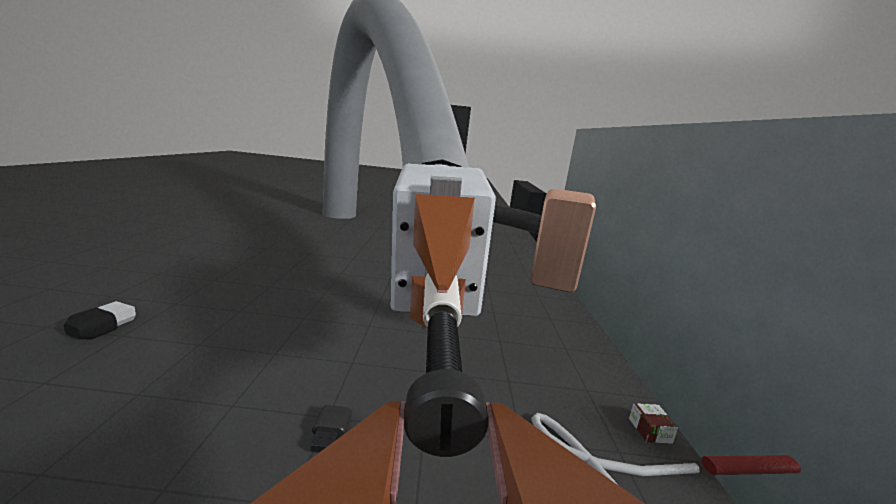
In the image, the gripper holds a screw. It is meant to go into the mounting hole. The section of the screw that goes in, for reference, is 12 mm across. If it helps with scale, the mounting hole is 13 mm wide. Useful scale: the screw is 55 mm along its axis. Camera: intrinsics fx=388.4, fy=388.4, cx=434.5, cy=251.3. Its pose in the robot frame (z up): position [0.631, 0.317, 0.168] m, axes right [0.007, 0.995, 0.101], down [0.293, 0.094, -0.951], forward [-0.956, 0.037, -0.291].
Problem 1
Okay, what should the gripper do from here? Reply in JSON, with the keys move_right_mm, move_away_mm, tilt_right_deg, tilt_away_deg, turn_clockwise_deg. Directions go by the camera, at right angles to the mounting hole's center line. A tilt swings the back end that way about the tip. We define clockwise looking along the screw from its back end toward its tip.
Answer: {"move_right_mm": 0.0, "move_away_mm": 0.0, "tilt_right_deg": 0, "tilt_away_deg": 4, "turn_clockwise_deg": 0}
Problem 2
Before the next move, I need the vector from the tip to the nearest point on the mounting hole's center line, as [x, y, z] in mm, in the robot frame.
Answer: [0.0, 0.0, 0.0]
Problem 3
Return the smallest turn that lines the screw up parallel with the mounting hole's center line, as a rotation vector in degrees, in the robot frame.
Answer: [0, 4, 0]
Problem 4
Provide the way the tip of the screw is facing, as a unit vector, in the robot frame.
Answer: [-1.00, 0.00, 0.04]
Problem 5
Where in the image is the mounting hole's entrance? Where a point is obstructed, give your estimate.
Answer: (442, 318)
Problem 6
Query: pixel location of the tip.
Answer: (442, 323)
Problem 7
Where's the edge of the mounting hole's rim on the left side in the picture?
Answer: (426, 318)
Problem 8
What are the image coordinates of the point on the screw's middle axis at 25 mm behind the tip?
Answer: (443, 361)
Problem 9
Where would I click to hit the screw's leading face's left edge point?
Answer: (428, 324)
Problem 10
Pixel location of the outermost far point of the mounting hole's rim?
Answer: (442, 331)
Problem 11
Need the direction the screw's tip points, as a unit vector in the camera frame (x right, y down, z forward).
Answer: [0.00, -0.33, 0.94]
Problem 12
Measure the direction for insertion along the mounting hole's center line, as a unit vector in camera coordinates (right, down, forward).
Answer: [0.00, -0.40, 0.92]
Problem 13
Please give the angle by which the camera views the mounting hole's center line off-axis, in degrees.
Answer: 33
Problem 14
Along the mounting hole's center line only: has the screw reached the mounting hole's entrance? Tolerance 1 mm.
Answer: no
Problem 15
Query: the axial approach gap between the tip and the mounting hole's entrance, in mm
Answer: 4.0
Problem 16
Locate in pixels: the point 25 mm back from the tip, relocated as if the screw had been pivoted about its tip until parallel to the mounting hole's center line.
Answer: (443, 365)
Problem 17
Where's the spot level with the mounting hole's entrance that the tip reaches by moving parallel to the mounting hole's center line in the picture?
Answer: (442, 318)
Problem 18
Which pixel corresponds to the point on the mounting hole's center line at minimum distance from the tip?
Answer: (442, 323)
